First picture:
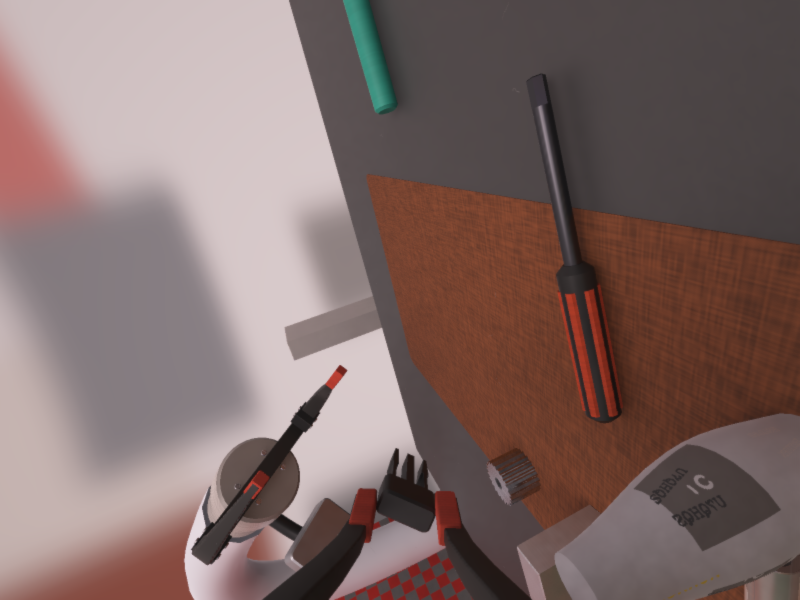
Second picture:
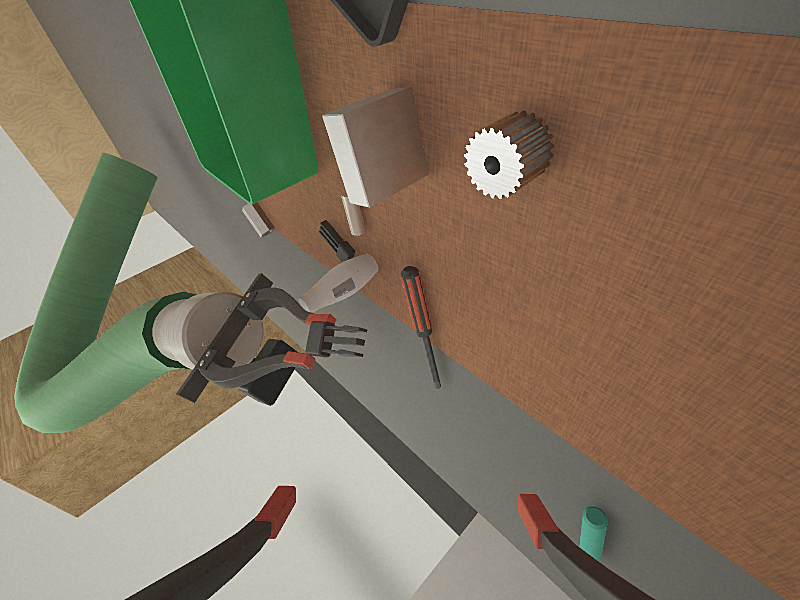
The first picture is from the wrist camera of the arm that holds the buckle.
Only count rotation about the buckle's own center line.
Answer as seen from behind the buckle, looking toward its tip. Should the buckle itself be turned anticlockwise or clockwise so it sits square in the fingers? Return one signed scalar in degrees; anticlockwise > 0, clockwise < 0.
22
